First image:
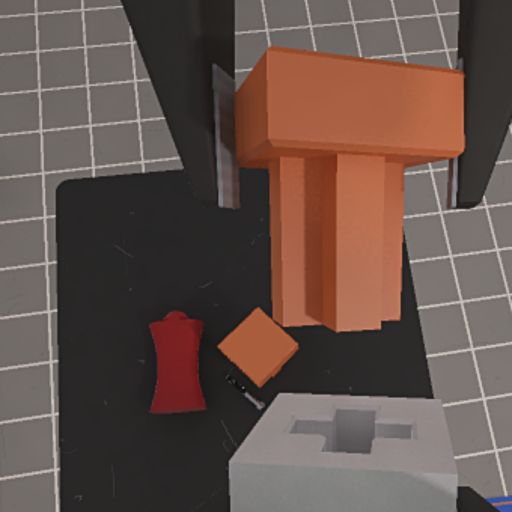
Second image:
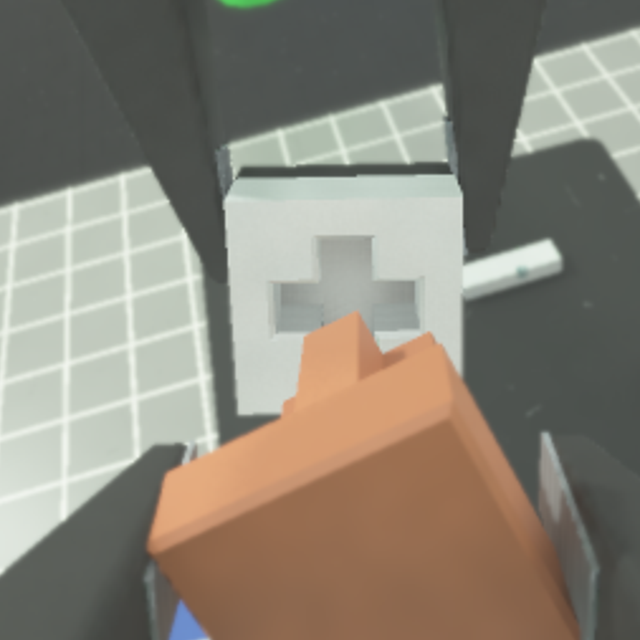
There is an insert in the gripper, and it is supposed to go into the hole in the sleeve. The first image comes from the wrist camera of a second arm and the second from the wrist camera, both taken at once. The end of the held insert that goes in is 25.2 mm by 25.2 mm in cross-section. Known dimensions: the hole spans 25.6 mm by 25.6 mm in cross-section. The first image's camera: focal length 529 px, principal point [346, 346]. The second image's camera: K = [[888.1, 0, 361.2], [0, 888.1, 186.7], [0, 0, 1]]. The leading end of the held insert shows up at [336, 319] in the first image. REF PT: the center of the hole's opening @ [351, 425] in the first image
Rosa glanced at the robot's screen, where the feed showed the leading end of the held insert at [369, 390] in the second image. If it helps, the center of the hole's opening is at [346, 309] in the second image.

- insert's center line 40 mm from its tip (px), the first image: [337, 115]
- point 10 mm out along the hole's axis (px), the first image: [352, 380]
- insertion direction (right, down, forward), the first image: [-0.01, 0.97, 0.22]
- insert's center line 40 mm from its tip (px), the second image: [374, 572]
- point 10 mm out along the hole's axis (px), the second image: [345, 334]
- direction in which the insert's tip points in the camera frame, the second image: [0.00, -0.28, 0.96]
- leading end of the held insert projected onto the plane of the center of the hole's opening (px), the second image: [368, 327]
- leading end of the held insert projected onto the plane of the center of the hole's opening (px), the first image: [336, 419]

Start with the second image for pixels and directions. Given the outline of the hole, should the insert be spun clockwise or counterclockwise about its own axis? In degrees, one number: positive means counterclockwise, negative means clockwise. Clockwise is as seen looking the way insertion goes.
-27

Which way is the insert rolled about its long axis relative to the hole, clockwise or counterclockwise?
counterclockwise

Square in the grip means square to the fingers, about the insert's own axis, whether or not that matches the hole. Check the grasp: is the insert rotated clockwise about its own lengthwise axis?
no

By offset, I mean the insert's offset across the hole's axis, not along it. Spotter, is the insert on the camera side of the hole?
No

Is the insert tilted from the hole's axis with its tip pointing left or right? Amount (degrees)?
0°

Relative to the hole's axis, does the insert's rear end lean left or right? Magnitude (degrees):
0°

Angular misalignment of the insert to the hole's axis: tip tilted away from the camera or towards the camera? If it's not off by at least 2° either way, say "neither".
neither

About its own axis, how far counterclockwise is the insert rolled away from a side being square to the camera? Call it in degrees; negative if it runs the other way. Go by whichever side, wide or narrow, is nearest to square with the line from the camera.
+26
